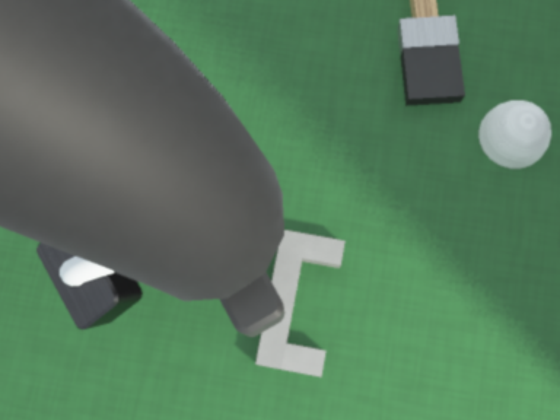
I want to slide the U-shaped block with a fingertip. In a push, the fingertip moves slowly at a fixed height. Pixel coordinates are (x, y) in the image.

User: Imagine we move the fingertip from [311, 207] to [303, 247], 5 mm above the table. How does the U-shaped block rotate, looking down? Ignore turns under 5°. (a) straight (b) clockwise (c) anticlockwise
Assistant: a
